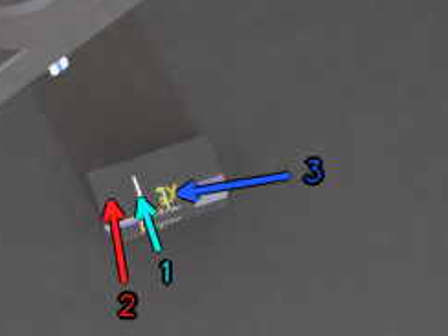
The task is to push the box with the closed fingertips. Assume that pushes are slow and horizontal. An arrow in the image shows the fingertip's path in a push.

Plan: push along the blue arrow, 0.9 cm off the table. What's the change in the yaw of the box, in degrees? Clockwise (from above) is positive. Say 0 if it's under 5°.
0
